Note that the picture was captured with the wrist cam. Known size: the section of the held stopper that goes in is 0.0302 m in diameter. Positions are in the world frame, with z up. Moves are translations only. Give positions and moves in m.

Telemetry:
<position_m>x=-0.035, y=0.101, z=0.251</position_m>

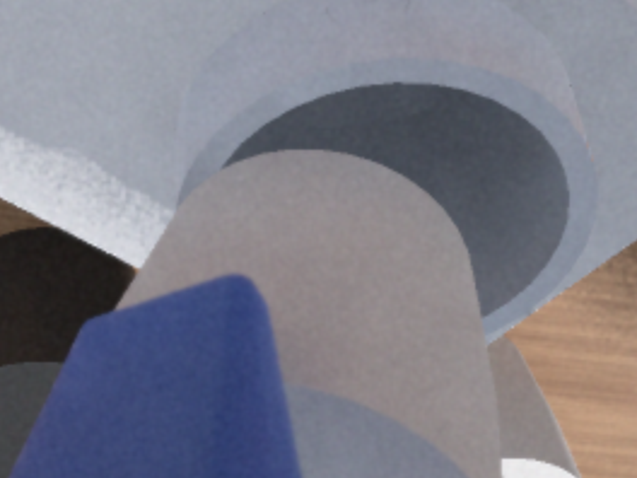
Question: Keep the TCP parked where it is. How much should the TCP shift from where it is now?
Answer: x=0.000, y=0.000, z=0.000
